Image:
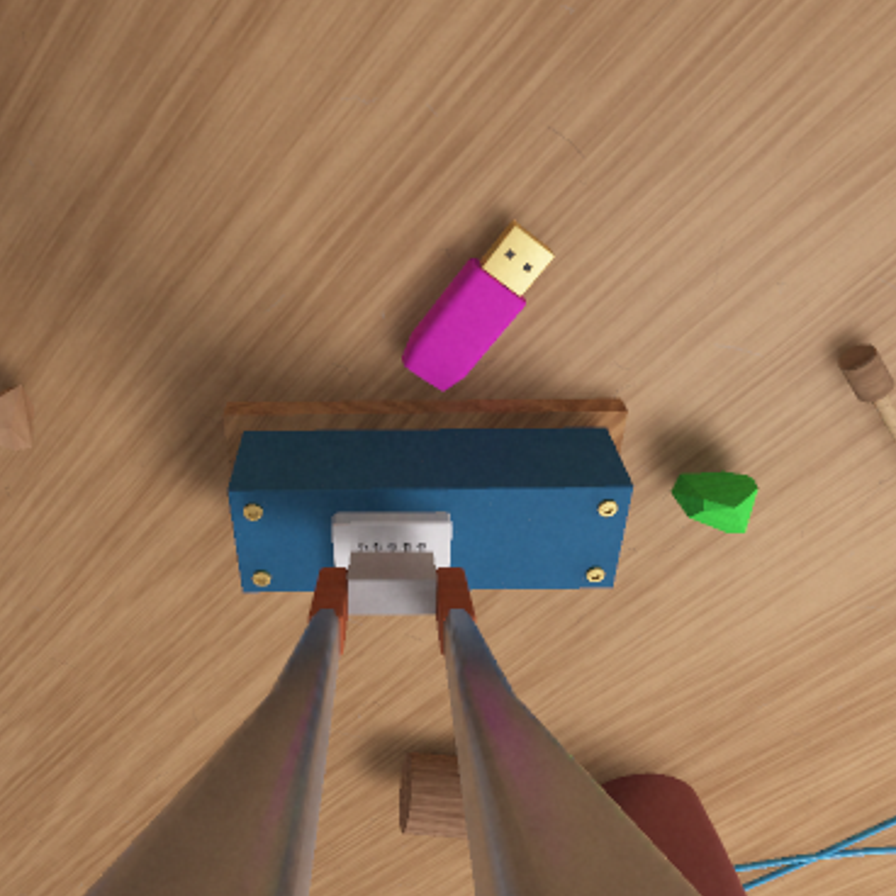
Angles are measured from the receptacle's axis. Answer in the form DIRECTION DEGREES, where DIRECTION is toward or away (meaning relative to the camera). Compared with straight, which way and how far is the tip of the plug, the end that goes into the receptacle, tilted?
away 20
